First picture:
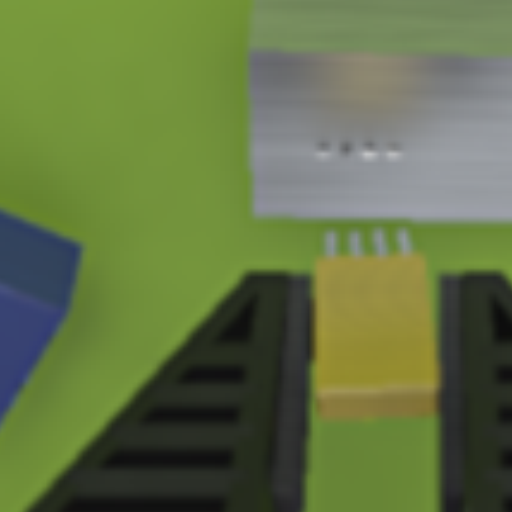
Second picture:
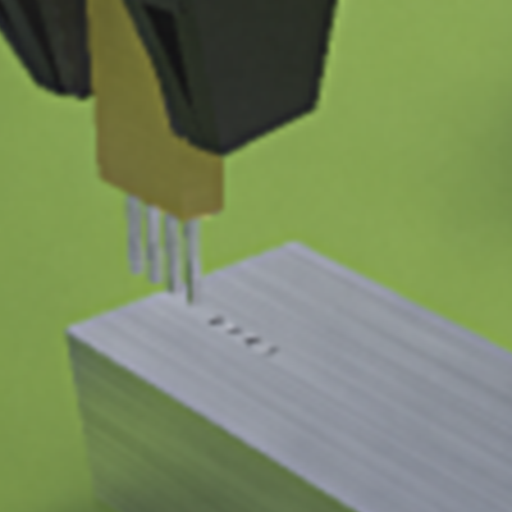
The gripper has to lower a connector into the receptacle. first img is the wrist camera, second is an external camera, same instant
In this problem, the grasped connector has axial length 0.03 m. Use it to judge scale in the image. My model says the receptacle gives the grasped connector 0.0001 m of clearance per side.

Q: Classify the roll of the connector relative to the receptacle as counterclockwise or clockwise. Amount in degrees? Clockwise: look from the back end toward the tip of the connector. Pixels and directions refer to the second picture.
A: Counterclockwise, 3 degrees
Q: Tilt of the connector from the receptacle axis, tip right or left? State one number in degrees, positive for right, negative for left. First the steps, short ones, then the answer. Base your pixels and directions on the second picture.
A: Tip at (165, 286)
10 mm back along its center line: (158, 156)
If it were straight, that would be at (144, 159)
The difference has a component of 14.2 px right
At about 14.09 px/mm, that's 14.2 / 14.09 = 1.0 mm
Its back end leans asin(1.0 / 10) = 6° that way, so its tip points left
=> -6
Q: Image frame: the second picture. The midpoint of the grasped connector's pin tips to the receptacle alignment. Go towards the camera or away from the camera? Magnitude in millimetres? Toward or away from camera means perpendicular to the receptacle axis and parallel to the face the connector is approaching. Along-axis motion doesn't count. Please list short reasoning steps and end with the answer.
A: The second picture: tip at (165, 286), receptacle at (242, 334)
The first picture: tip at (367, 233), receptacle at (358, 150)
Let g be the gap along the axis, d the offset away from the second picture's camera, and s the offset to the right in the second picture
s ≈ -5.1 mm
In the second picture it looks 4.2 mm out along the axis: 0.91 g + 0.42 d + 0.01 s = 4.2
In the first picture it looks 1.0 mm across the axis (right is positive): -0.88 d + 0.48 s = 1.0
Solving: g = 6.5 mm, d = -3.9 mm
=> Away, 3.9 mm
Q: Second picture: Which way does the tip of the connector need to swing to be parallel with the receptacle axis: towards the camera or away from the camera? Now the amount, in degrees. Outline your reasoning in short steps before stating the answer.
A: If it were straight, the connector would be seen about 66° from end-on
It's seen about 68° from end-on
Its back end leans 68 - 66 = 2° away from the camera, so its tip points towards the camera
=> Away, 2 degrees
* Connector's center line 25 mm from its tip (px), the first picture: (376, 373)
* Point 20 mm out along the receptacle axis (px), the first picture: (358, 265)
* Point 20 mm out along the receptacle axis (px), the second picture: (205, 82)
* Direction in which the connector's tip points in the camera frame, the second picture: [0.04, 0.88, 0.47]
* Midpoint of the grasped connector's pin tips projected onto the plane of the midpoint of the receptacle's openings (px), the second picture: (178, 367)
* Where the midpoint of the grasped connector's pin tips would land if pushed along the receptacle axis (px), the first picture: (367, 198)
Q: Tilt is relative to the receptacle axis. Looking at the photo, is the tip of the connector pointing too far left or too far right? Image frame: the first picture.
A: It's pointing too far left.
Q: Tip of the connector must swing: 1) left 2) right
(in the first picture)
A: 2
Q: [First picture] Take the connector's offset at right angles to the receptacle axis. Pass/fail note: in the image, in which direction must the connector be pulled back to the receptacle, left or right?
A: Left
